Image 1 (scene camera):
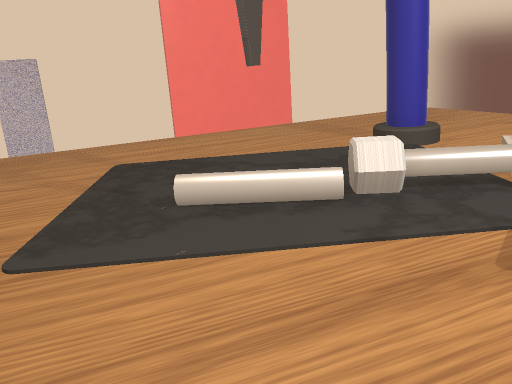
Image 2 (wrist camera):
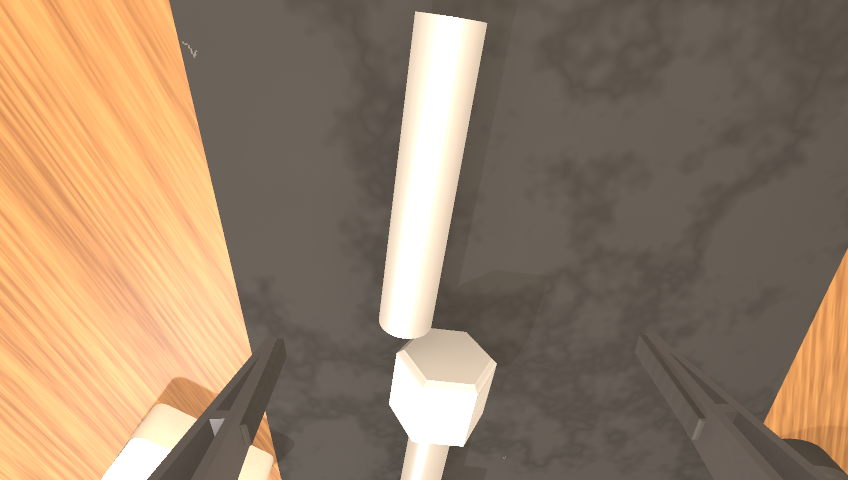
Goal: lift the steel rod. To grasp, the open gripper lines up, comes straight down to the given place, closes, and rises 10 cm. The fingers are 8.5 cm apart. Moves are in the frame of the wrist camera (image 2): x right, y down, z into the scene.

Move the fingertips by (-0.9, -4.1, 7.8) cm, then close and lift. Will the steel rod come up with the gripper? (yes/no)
no

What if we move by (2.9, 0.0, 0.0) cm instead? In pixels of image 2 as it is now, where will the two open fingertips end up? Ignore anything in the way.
(407, 346) and (757, 342)

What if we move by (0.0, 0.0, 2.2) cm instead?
(309, 328) and (599, 324)
